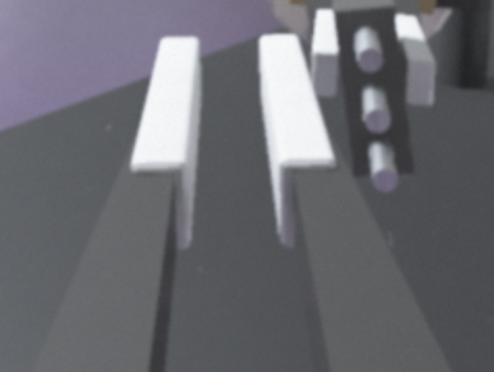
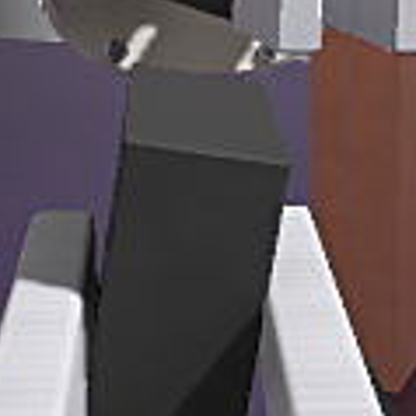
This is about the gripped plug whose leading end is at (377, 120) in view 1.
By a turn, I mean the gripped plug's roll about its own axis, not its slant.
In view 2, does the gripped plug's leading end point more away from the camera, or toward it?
away
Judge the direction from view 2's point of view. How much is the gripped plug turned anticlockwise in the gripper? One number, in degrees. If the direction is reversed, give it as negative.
-10
